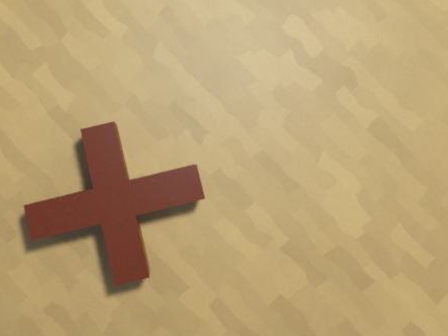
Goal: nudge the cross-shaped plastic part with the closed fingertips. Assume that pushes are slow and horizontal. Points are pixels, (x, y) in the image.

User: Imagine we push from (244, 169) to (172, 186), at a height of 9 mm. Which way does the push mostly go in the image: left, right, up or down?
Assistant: left

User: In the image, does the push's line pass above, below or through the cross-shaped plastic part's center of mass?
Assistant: Through it

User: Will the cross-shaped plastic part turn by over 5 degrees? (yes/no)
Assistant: no
